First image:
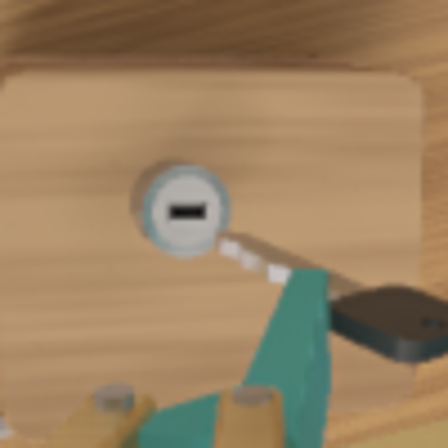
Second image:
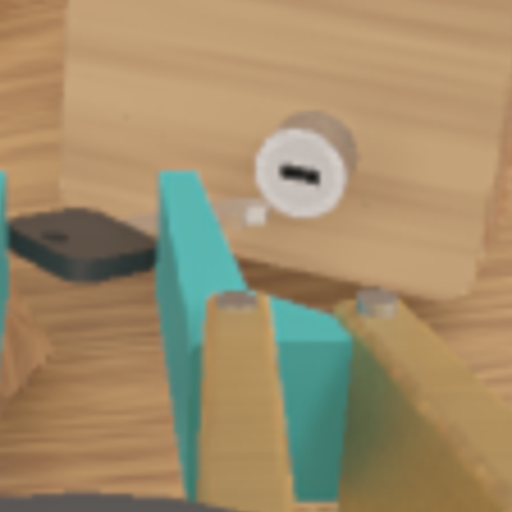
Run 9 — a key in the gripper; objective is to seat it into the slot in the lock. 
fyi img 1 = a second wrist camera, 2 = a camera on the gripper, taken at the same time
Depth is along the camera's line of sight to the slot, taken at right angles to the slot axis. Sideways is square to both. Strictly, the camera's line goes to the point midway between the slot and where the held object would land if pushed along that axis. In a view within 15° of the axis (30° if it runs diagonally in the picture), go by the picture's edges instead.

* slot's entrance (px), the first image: (187, 211)
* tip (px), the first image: (219, 238)
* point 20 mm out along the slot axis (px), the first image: (215, 228)
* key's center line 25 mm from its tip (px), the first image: (319, 284)
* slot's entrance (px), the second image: (299, 174)
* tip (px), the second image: (266, 209)
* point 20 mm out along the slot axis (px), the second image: (269, 215)
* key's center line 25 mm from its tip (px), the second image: (166, 228)
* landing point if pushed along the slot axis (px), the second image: (298, 165)
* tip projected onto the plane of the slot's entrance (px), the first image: (189, 219)
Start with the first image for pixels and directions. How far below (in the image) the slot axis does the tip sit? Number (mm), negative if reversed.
+1
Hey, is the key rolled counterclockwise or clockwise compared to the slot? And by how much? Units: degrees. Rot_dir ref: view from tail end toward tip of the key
Hard to tell from this view: somewhere between 20.0° clockwise and 8.0° counterclockwise. I'd look again from closer, or from another side.
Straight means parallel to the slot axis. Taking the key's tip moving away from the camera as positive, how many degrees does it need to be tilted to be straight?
25.8°
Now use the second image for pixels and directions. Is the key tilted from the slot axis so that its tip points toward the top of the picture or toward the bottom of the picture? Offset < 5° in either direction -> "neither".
down
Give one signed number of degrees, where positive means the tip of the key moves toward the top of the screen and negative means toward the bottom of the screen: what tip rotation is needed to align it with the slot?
10.0
